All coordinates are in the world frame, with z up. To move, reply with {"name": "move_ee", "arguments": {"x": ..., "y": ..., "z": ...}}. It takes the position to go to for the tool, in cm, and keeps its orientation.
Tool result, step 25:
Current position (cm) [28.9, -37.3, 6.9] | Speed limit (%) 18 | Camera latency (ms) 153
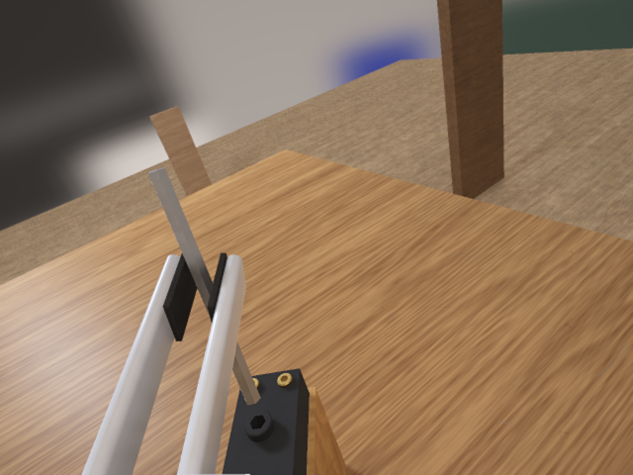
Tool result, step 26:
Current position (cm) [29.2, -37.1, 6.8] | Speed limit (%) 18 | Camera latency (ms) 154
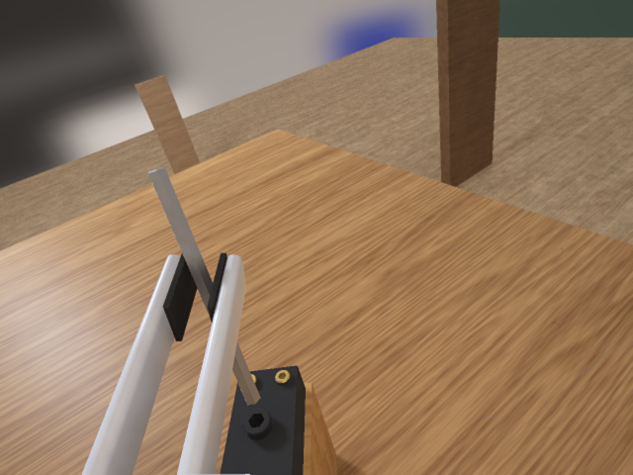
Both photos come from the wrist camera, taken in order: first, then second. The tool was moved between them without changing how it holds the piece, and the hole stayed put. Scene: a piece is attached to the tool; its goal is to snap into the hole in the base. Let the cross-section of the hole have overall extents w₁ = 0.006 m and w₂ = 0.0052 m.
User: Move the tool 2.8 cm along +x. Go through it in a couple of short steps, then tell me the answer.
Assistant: Now at [29.2, -37.1, 6.8]
Move by [2.8, 0.0, 0.0]
x: 29.2 + 2.8 = 32.0
y: -37.1 + 0.0 = -37.1
z: 6.8 + 0.0 = 6.8
Answer: {"name": "move_ee", "arguments": {"x": 32.0, "y": -37.1, "z": 6.8}}
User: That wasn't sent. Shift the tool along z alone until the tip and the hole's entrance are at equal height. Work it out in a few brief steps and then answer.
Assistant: Now at [29.2, -37.1, 6.8]
Move by [0.0, 0.0, -1.2]
x: 29.2 + 0.0 = 29.2
y: -37.1 + 0.0 = -37.1
z: 6.8 - 1.2 = 5.6
Answer: {"name": "move_ee", "arguments": {"x": 29.2, "y": -37.1, "z": 5.6}}
